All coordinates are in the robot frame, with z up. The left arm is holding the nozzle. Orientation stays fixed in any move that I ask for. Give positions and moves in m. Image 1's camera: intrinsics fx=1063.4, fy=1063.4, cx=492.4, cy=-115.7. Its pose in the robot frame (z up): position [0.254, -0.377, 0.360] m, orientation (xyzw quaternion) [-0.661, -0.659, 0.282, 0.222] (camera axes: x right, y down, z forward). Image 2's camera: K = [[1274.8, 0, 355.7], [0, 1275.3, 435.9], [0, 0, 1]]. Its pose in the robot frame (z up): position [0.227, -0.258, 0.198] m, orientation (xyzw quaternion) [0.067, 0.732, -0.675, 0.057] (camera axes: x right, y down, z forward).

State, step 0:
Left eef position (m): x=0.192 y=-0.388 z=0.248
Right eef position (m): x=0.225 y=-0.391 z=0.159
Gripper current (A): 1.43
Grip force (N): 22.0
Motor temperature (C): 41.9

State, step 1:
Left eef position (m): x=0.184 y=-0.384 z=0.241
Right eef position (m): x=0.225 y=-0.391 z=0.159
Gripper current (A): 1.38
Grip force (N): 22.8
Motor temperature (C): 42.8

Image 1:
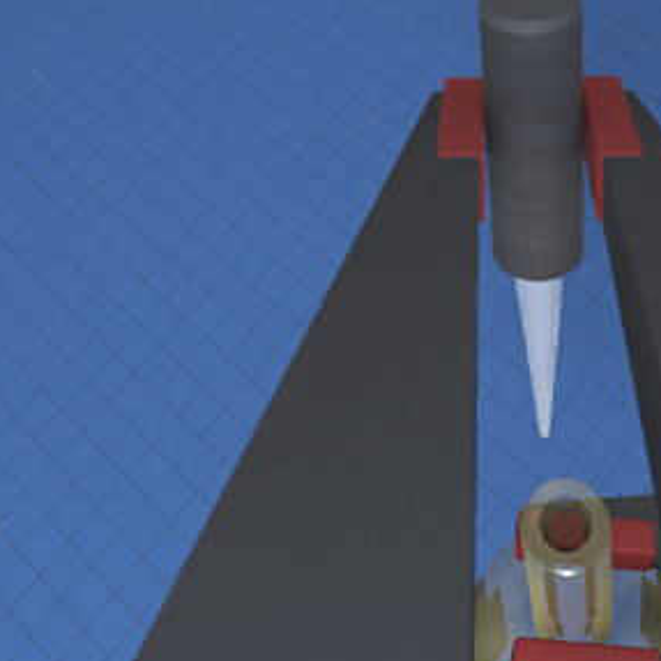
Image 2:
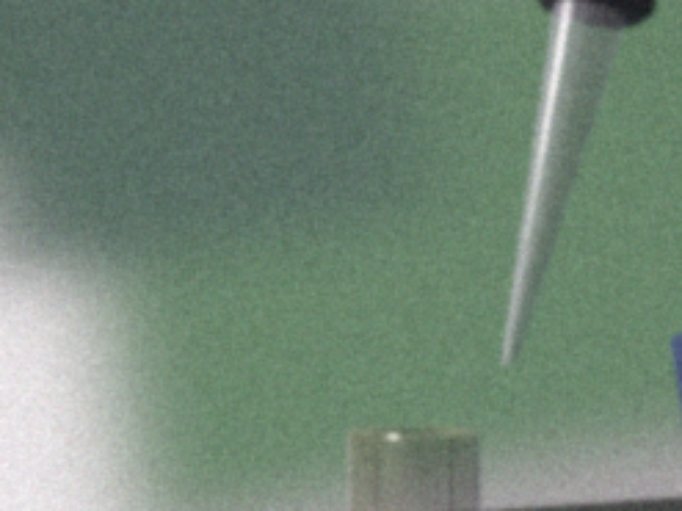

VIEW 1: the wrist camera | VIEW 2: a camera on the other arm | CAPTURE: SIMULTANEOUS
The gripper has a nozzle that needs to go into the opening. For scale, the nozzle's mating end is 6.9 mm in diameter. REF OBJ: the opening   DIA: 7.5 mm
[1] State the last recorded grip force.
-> 22.8 N

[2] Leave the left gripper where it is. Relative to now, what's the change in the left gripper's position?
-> x=0.000 y=0.000 z=0.000
